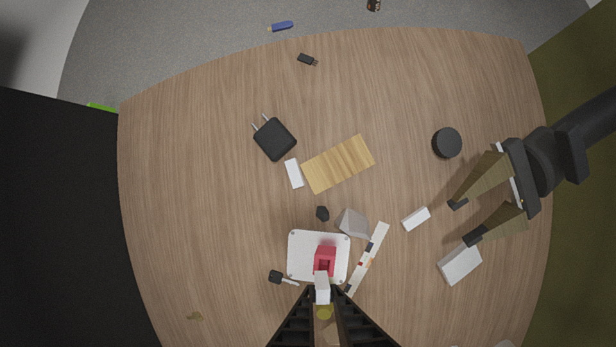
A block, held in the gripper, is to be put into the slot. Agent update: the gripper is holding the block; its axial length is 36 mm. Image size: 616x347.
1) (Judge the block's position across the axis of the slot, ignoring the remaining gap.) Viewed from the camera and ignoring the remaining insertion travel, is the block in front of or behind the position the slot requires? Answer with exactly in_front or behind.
in_front
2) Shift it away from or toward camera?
Away
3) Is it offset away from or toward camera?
Toward
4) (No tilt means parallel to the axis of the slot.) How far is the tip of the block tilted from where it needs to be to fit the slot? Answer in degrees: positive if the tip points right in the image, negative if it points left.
-9°
